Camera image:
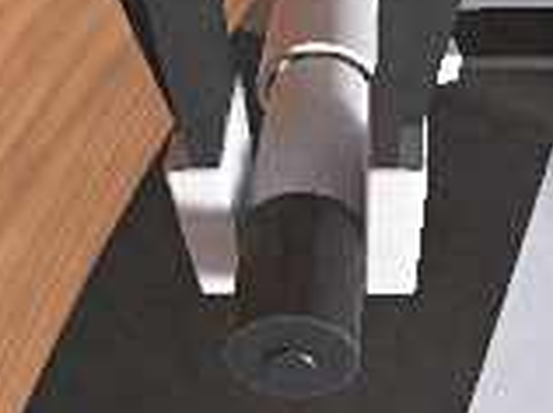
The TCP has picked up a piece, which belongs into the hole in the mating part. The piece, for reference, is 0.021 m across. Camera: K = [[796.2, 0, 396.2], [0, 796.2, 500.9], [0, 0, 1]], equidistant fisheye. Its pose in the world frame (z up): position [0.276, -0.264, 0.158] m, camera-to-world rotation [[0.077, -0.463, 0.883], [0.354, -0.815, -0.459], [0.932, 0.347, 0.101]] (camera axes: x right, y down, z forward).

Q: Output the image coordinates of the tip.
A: (319,97)
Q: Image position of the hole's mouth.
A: (320,91)
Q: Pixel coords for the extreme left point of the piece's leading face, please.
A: (270,92)
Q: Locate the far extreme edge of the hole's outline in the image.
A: (315,126)
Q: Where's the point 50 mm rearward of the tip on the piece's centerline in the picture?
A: (300,265)
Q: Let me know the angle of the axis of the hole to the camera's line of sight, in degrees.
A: 42°
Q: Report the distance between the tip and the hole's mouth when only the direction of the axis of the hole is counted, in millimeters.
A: 1.8 mm
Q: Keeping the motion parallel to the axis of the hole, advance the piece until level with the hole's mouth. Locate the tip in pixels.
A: (320,91)
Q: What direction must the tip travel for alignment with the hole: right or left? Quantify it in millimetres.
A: left, 0.1 mm
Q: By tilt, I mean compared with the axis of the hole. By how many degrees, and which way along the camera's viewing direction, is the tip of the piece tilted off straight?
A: 7° away from the camera
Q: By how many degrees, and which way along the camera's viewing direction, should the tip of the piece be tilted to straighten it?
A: 7° toward the camera
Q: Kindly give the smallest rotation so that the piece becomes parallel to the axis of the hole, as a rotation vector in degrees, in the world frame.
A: [1, 2, 7]
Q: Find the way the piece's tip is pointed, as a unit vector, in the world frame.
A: [0.81, 0.53, -0.26]
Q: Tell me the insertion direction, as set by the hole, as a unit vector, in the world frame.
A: [0.73, 0.63, -0.27]
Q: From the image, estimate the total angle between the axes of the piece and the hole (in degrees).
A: 7°
